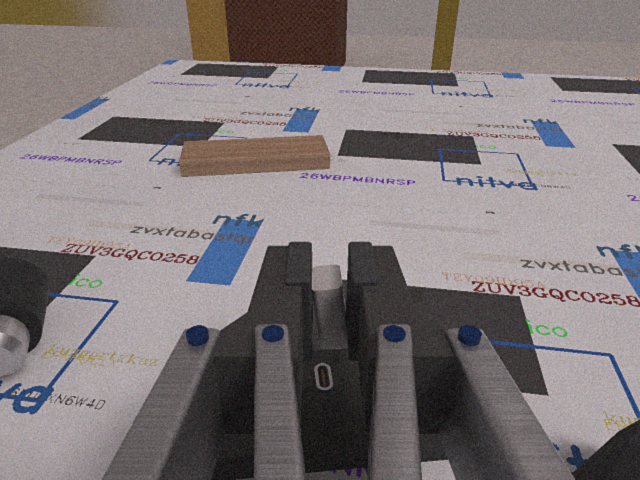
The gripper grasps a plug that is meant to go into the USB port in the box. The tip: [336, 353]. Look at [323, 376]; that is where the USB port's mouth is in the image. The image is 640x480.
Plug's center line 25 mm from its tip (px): [327, 286]
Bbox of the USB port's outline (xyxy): [317, 365, 329, 387]
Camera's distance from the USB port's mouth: 15.6 cm
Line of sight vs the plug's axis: 45 degrees
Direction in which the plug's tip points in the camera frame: [0.12, 0.84, 0.54]
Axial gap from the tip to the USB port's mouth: 9.5 mm
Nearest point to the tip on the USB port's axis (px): [323, 353]
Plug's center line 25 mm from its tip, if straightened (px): [338, 285]
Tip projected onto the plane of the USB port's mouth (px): [336, 376]
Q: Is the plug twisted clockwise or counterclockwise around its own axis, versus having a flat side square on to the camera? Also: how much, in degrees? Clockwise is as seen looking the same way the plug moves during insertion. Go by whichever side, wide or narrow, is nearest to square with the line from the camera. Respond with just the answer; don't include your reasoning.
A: Clockwise, 4 degrees
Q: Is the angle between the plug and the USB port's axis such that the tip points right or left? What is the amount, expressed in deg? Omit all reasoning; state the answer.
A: Right, 7 degrees
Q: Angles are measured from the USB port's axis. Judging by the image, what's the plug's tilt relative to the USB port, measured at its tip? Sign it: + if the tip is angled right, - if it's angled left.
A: 7°
